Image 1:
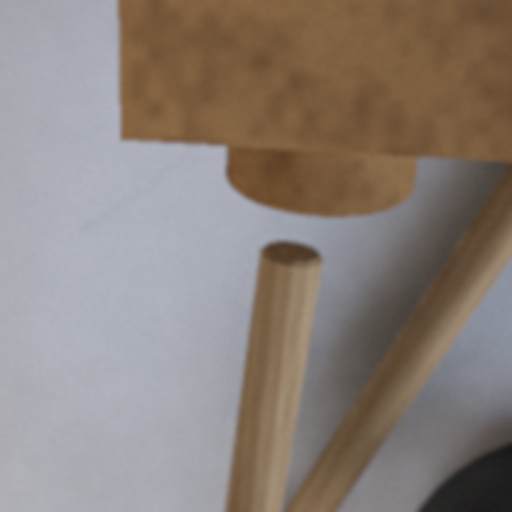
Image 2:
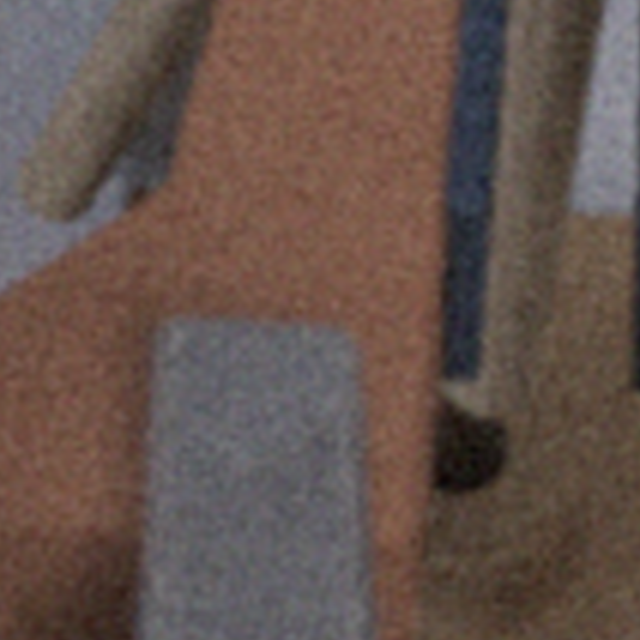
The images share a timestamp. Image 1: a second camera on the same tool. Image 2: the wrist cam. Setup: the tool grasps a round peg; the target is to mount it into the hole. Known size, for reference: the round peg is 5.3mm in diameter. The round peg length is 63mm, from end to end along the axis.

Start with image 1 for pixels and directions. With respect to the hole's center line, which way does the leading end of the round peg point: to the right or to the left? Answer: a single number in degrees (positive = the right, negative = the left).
4

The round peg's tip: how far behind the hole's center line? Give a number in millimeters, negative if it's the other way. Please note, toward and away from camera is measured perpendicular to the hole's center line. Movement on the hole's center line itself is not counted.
1

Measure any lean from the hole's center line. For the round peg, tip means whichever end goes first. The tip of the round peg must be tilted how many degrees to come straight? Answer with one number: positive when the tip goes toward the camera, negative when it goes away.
+3°
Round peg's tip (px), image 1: [292, 250]
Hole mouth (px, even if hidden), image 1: [319, 183]
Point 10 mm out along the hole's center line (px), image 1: [308, 301]
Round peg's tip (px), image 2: [490, 377]
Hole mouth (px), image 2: [458, 446]
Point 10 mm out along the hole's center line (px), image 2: [460, 341]
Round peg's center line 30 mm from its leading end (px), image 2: [544, 43]
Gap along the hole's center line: 6 mm
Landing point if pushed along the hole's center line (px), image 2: [488, 438]
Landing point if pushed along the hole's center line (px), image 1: [297, 180]
